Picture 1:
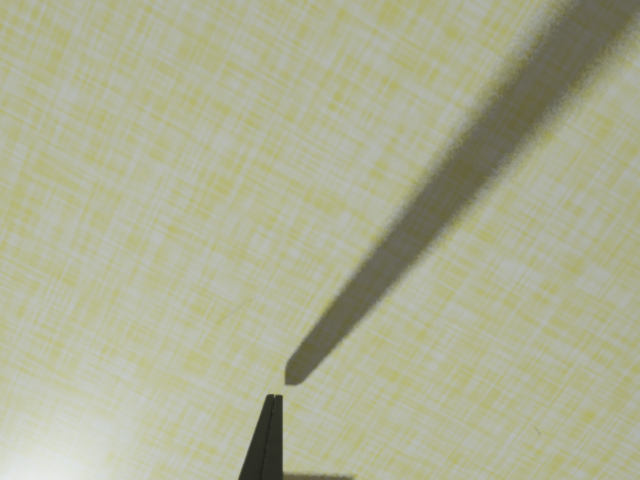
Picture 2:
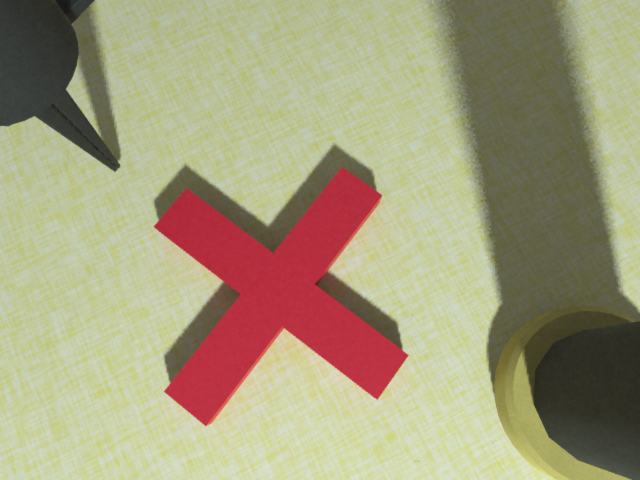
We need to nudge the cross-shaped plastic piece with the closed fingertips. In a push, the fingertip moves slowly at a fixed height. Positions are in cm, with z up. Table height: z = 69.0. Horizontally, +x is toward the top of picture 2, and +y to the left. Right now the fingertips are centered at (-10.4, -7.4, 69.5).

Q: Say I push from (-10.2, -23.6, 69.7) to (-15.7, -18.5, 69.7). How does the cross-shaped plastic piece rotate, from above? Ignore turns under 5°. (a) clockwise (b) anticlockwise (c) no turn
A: c
